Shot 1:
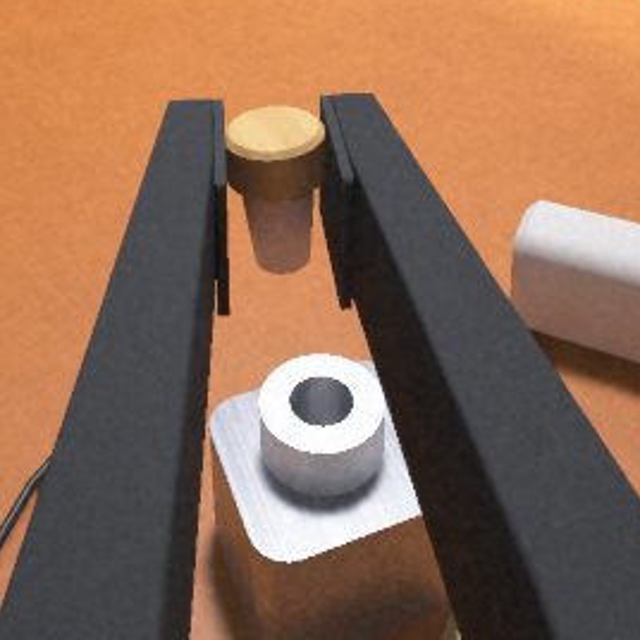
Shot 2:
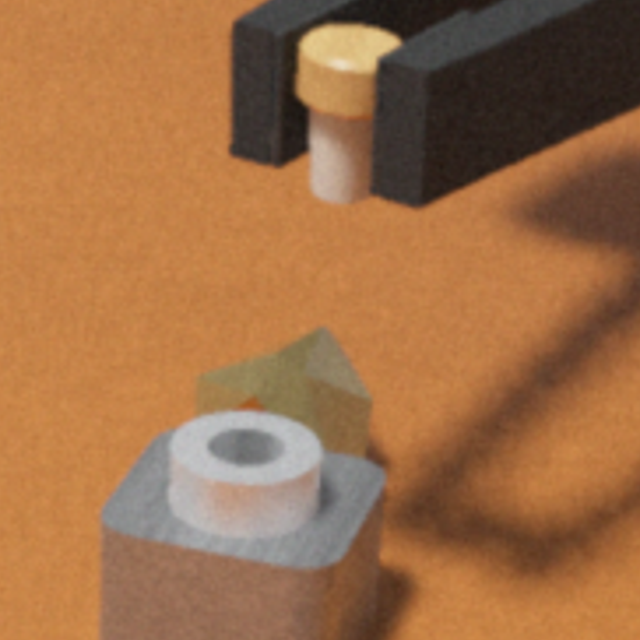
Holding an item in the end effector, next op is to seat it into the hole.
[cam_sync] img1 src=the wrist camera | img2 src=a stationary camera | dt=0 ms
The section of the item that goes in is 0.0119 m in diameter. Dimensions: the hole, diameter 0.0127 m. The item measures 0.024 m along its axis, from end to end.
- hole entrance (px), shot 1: (321, 400)
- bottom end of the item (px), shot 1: (282, 256)
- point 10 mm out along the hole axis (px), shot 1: (320, 358)
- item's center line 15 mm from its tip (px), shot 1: (277, 178)
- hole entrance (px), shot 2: (246, 447)
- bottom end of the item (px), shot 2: (341, 190)
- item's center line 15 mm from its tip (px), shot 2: (350, 101)
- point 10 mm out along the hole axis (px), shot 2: (248, 392)
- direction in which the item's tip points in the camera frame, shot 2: [-0.10, 0.83, 0.55]
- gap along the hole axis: 42.8 mm
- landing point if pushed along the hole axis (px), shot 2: (326, 431)
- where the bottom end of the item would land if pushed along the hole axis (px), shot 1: (289, 458)

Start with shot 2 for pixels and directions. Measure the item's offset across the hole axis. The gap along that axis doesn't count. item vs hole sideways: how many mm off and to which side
13.0 mm, right

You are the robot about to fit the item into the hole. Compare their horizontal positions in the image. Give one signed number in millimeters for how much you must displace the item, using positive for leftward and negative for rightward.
+13.0 mm

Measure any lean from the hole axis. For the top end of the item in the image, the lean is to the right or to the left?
right

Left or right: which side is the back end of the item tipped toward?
Right

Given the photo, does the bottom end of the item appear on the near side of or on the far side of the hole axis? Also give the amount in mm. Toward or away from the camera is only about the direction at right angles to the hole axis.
6.8 mm to the far side

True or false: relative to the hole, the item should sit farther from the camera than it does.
False

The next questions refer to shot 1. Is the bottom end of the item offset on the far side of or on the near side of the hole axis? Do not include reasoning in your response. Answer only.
near side

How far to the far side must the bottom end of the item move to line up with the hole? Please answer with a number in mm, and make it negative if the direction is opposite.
13.3
